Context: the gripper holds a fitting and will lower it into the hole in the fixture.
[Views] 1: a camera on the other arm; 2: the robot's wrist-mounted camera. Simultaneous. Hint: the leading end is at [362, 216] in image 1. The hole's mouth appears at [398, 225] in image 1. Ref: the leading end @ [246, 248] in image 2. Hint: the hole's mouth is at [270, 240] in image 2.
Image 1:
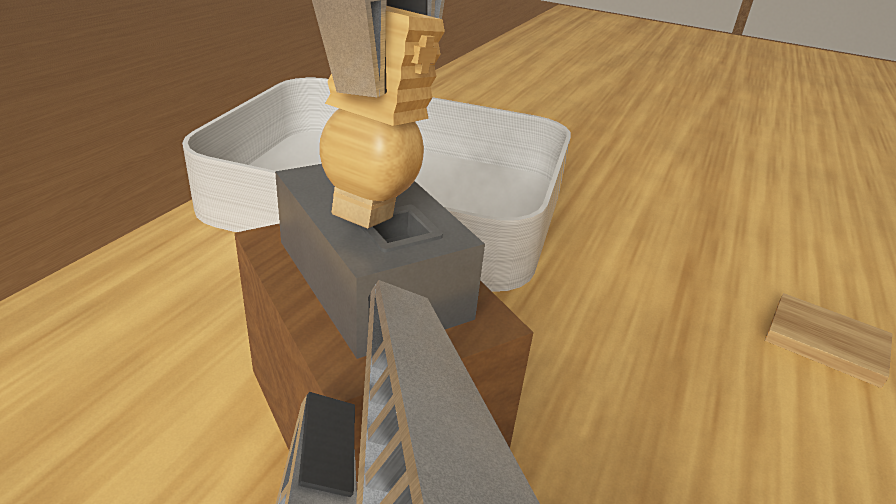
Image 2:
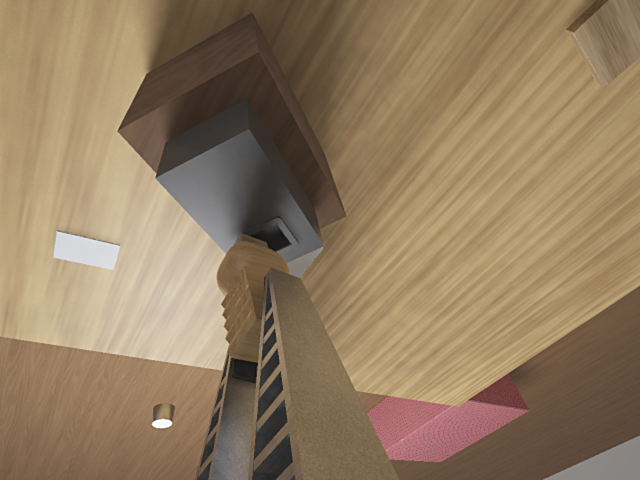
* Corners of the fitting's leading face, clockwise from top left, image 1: [332, 214], [357, 205], [390, 218], [367, 228]
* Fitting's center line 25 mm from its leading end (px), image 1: [375, 126]
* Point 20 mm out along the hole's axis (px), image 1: [401, 159]
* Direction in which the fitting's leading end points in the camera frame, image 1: [-0.19, 0.90, 0.40]
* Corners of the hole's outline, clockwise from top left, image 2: [249, 237], [276, 224], [291, 244], [264, 256]
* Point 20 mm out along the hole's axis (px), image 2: [274, 275]
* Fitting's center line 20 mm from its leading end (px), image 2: [254, 277]
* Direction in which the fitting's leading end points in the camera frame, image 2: [-0.29, -0.53, 0.80]
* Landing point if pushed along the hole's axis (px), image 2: [246, 243]
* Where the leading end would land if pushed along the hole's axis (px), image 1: [362, 225]
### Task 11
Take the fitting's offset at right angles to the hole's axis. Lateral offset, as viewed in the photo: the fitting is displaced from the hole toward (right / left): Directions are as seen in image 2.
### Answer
Left
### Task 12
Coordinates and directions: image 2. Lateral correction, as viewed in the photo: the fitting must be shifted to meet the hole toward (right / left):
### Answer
Right
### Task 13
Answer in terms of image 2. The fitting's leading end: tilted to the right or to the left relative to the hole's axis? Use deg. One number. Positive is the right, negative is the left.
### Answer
-7
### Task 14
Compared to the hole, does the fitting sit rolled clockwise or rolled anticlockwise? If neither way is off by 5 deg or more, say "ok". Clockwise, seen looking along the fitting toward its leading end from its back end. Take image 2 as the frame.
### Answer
Anticlockwise
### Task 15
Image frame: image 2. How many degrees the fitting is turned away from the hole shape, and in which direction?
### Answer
30° counterclockwise
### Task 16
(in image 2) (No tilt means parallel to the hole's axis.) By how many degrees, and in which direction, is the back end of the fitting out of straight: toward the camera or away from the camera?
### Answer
9°, toward the camera
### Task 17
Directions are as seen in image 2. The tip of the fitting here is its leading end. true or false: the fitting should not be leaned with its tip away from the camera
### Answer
true
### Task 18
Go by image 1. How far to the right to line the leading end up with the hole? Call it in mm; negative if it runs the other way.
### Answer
+10.0
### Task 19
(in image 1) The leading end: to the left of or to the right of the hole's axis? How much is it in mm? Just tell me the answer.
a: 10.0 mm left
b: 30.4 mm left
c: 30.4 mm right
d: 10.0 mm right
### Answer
a
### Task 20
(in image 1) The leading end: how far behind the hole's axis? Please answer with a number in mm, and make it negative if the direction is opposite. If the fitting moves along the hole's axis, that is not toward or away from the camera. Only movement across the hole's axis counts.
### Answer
-0.5
